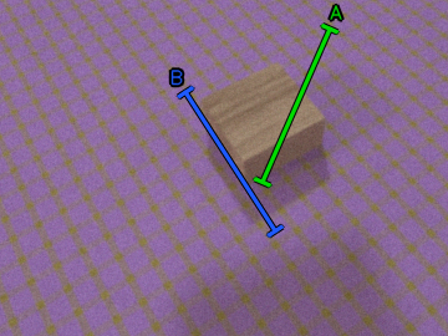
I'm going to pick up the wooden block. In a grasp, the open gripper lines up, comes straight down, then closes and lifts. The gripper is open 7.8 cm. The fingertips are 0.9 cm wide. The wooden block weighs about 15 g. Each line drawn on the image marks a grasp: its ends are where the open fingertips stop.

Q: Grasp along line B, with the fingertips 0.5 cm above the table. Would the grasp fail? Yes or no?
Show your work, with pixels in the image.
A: Open fingertips: [185, 92] and [275, 231]
Way in: clear.
The fingers overlap it by 1.4 cm from their tips.
Width at the pads: 3.5 cm
Once gripped, the pads press on it head-on.
Weight: about 15 g
Center of mass: [262, 121], 1.8 cm horizontally from the middle of where it's gripped
The pads can hold that.
Answer: No
